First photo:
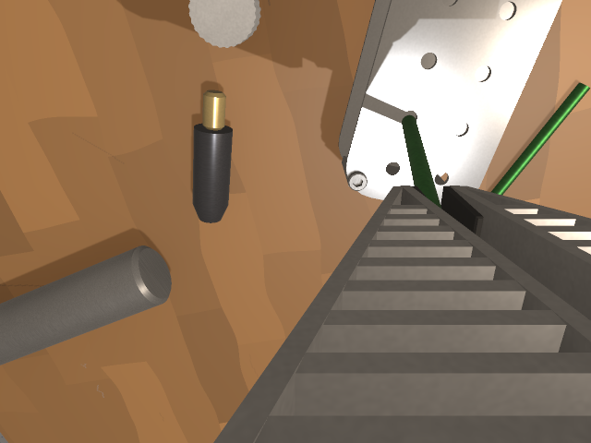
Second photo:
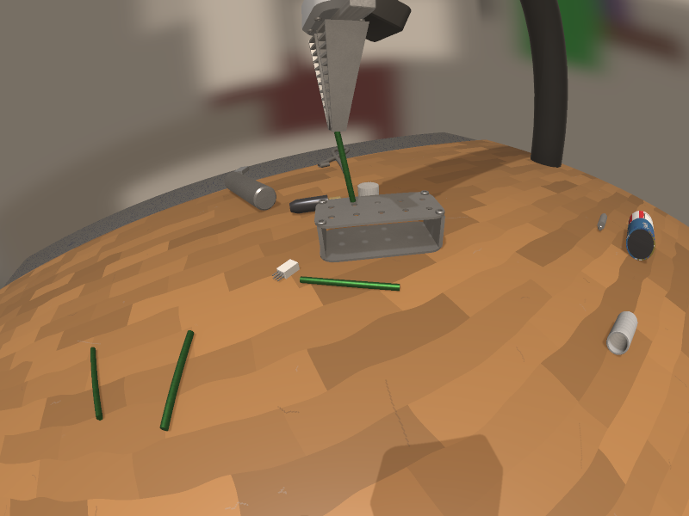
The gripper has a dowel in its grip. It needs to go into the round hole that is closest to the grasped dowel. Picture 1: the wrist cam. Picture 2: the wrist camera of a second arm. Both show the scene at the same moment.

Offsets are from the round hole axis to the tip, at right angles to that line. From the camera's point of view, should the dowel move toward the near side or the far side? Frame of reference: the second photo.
Toward the near side.

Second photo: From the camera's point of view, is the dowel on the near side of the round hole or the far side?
The far side.

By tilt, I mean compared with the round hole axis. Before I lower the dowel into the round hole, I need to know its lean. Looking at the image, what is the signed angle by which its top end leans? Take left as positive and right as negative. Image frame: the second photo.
7°

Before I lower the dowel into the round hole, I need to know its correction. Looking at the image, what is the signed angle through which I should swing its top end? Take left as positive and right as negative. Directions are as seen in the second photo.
-7°

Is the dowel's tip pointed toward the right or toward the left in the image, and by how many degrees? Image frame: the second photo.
Toward the right, 7°

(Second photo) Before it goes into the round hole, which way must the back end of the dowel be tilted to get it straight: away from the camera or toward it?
The back end must be tilted 7° toward the camera.

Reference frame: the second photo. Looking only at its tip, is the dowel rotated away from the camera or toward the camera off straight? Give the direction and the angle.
Toward the camera, 7°

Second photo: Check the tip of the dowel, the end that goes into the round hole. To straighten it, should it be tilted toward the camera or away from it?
Away from it

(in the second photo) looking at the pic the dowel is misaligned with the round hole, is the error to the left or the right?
to the left
